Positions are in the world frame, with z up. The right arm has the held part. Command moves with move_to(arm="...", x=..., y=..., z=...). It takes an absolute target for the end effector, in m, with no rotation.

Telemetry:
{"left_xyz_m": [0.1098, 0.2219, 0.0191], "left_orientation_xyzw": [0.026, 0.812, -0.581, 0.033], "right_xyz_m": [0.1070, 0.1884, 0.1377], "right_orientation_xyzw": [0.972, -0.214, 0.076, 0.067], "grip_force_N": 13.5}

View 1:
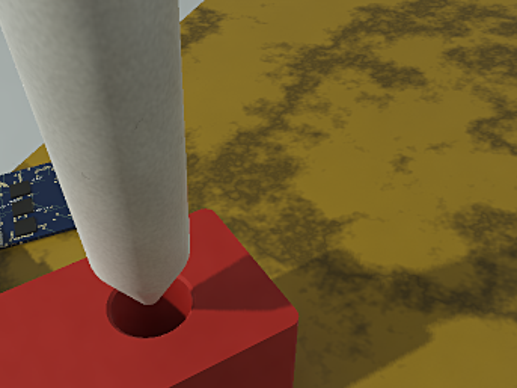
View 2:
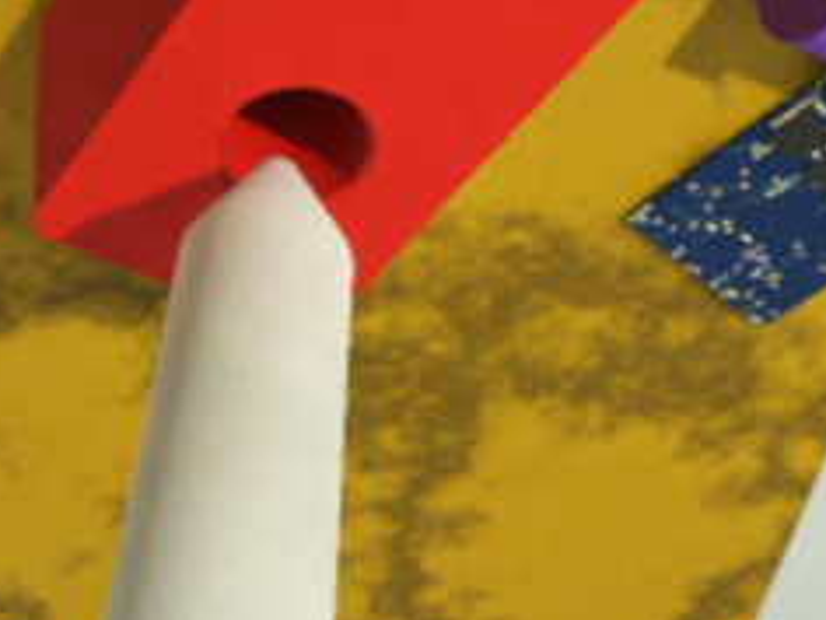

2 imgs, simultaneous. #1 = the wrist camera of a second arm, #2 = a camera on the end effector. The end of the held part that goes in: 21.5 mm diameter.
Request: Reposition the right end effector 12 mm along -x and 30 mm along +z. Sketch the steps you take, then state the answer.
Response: Now at [0.1070, 0.1884, 0.1377]
Move by [-0.0120, 0.0000, 0.0300]
x: 0.1070 - 0.0120 = 0.0950
y: 0.1884 + 0.0000 = 0.1884
z: 0.1377 + 0.0300 = 0.1677
Answer: move_to(arm="right", x=0.0950, y=0.1884, z=0.1677)
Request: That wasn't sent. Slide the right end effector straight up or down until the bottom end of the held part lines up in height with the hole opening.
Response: move_to(arm="right", x=0.1070, y=0.1884, z=0.1303)
